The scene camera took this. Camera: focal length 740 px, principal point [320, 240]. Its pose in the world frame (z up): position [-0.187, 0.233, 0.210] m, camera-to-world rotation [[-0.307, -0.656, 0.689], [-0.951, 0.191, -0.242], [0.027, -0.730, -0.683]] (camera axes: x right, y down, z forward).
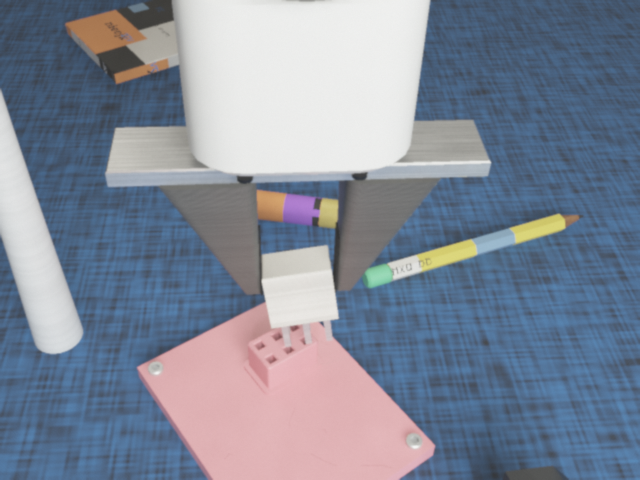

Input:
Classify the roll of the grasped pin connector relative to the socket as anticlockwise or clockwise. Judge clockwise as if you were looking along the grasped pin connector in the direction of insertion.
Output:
Clockwise
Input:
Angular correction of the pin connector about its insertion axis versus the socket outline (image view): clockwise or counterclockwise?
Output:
counterclockwise
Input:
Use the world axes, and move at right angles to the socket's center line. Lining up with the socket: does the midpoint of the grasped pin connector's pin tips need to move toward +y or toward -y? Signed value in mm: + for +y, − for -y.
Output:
10
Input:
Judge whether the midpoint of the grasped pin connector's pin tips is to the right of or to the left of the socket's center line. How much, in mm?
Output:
10 mm right
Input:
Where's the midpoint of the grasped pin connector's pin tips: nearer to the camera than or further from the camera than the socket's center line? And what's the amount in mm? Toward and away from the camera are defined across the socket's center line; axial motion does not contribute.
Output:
1 mm further
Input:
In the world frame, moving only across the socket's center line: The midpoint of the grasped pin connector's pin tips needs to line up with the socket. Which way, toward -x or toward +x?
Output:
+x
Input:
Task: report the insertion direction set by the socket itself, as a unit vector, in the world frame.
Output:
[0.00, 0.00, -1.00]
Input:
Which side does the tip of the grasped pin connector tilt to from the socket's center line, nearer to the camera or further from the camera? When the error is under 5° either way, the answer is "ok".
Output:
Nearer
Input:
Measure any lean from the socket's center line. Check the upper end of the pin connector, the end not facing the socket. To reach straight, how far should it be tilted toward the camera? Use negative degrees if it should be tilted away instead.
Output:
12°
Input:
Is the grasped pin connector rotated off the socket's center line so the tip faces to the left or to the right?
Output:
Right
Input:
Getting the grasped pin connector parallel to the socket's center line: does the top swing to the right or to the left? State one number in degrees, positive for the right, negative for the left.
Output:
9
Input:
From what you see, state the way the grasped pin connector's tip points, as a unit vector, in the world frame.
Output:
[-0.24, -0.09, -0.97]
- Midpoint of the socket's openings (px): [282, 342]
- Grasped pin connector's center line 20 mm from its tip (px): [301, 293]
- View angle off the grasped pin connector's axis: 52°
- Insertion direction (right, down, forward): [-0.03, 0.73, 0.68]
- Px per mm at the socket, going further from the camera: 2.0
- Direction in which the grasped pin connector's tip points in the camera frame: [0.13, 0.84, 0.52]
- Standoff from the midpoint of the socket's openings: 3 mm
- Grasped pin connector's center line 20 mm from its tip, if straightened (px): [309, 300]
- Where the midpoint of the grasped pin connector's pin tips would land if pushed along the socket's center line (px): [308, 339]
